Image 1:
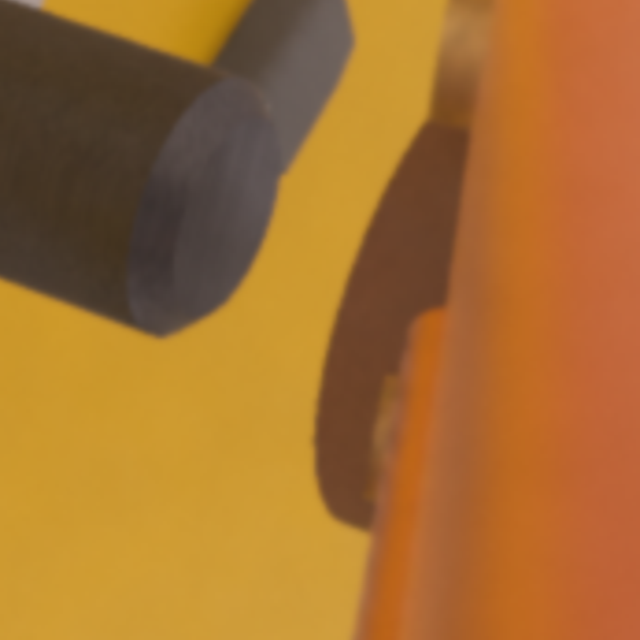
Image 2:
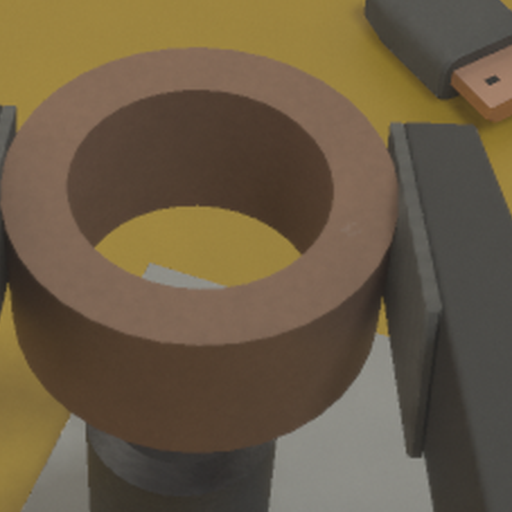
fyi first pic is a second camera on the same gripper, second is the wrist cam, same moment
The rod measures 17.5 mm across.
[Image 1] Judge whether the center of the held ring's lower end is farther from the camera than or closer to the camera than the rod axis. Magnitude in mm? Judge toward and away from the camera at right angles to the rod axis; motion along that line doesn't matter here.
1.1 mm farther

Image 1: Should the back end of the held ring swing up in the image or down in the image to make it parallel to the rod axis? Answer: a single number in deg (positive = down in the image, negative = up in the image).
0

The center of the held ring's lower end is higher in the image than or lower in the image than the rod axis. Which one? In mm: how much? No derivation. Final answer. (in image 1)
0.3 mm lower
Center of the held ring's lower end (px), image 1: [426, 294]
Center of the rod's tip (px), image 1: [229, 218]
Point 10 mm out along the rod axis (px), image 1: [369, 269]
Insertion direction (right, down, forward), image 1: [-0.92, -0.32, 0.21]
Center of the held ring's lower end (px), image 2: [196, 298]
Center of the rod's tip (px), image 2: [182, 398]
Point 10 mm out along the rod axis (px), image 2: [185, 332]
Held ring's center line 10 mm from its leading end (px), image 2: [199, 220]
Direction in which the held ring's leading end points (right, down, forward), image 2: [-0.05, 0.66, 0.75]
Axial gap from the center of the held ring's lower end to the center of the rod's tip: 13.7 mm
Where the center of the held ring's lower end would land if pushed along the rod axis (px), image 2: [192, 391]
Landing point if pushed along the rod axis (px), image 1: [234, 225]
